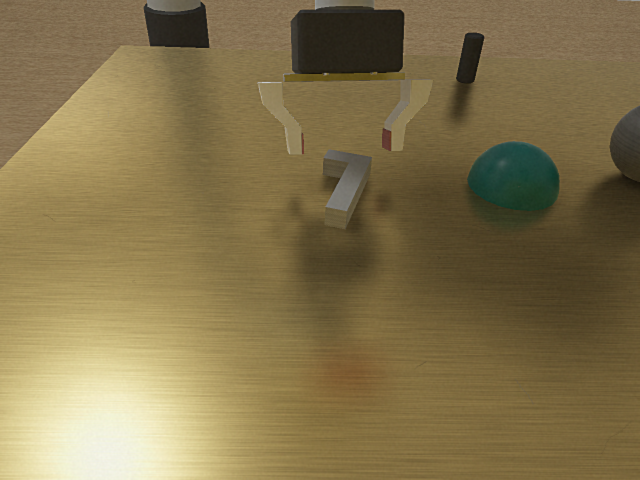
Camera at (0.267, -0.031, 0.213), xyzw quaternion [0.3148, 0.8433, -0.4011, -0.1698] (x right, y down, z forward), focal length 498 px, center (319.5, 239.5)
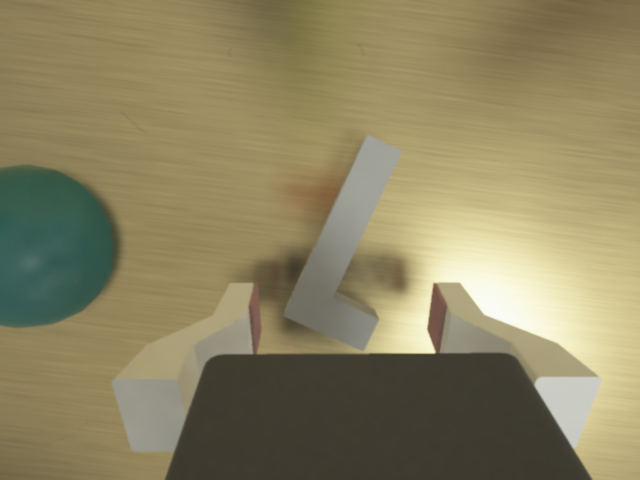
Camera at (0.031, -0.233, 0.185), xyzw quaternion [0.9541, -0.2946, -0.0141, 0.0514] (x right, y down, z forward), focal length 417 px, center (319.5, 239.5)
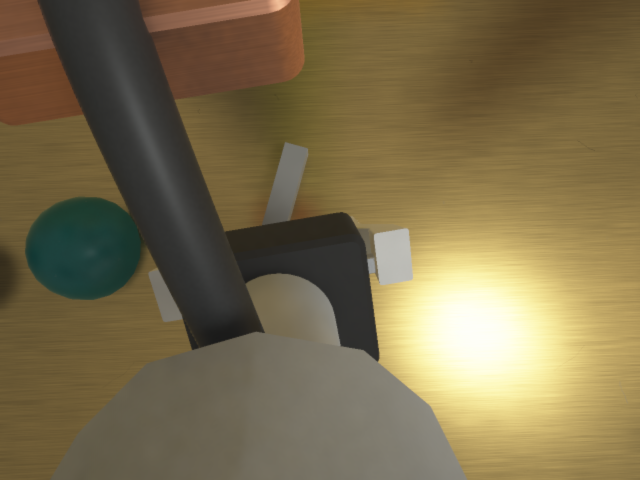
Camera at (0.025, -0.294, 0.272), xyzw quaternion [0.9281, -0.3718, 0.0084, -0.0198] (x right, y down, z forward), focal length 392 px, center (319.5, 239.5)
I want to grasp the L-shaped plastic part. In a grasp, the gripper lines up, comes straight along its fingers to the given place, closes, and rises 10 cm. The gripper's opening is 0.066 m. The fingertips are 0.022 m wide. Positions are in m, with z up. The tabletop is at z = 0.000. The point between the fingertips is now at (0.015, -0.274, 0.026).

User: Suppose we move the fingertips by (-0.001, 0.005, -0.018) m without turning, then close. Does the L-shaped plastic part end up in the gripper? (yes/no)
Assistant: yes
